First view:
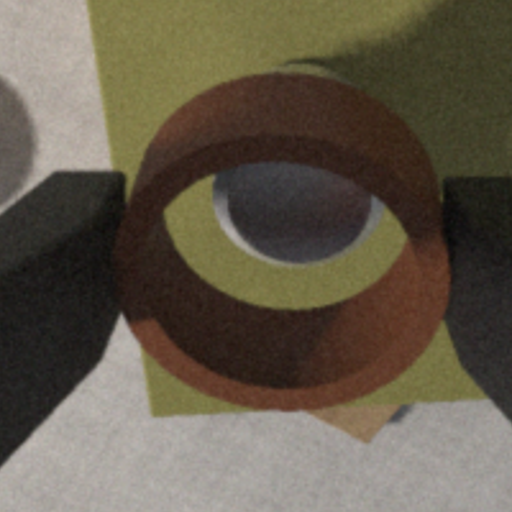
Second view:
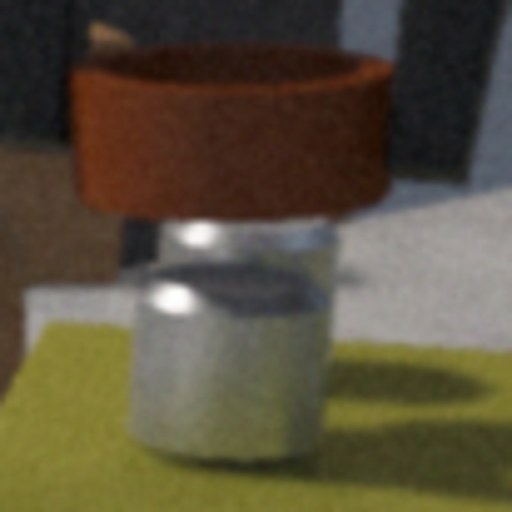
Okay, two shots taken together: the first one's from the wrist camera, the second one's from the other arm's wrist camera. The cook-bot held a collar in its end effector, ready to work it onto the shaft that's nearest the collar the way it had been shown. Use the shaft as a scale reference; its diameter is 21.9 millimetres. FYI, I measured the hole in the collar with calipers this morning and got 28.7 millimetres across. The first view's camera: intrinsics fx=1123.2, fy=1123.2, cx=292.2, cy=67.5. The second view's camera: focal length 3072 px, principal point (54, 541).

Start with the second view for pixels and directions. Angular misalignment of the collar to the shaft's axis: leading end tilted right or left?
right

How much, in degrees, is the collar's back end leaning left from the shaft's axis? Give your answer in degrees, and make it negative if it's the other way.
3

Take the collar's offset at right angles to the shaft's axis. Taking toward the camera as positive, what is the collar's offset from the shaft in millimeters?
-4.6 mm

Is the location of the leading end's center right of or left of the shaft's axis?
left

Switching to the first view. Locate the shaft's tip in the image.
(299, 202)

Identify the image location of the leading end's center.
(287, 208)

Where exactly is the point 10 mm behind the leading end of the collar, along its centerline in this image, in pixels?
(281, 259)

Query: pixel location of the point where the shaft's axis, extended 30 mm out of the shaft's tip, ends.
(300, 360)

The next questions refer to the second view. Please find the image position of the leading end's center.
(231, 192)

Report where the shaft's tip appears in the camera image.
(234, 278)

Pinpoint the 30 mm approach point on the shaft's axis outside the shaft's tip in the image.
(251, 3)

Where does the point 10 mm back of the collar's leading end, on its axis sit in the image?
(232, 102)

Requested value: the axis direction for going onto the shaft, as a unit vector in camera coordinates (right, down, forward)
[-0.04, 0.96, 0.29]

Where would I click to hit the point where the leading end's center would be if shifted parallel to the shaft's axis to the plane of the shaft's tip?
(226, 269)

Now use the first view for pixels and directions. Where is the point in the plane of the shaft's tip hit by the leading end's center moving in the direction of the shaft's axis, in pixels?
(287, 171)

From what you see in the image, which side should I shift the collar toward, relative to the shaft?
The right

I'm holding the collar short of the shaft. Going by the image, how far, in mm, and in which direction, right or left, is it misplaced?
1.4 mm, left
